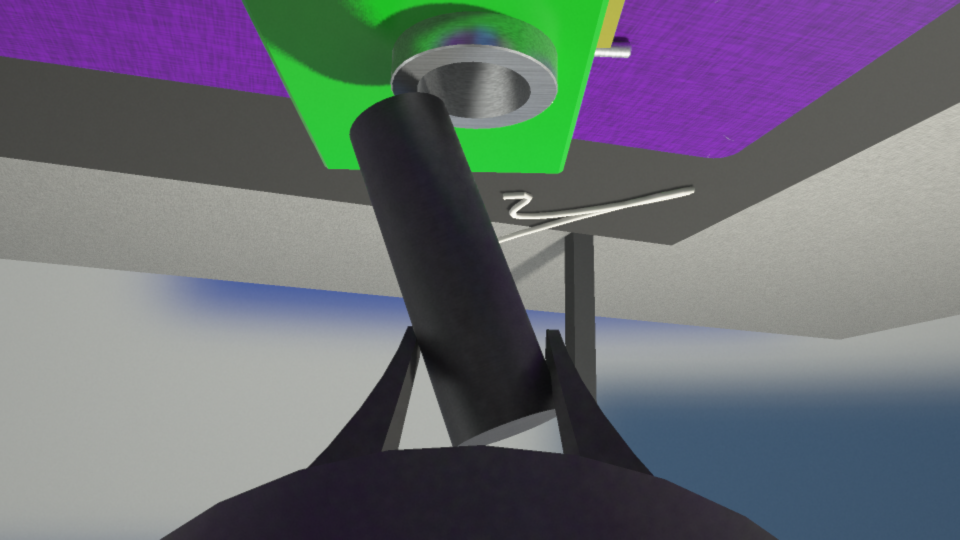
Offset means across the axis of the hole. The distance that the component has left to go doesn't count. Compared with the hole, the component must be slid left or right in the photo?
Right

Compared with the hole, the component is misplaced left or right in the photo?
Left

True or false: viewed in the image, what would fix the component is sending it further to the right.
True

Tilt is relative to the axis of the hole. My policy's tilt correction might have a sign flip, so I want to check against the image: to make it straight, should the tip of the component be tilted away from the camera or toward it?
The tip should be tilted toward the camera.

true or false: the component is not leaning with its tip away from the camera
false

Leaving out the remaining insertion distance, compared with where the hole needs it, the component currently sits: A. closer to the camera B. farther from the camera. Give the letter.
B

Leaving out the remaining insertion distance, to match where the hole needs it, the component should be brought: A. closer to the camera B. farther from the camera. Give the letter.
A

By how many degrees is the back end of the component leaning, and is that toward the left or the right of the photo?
20°, toward the right.
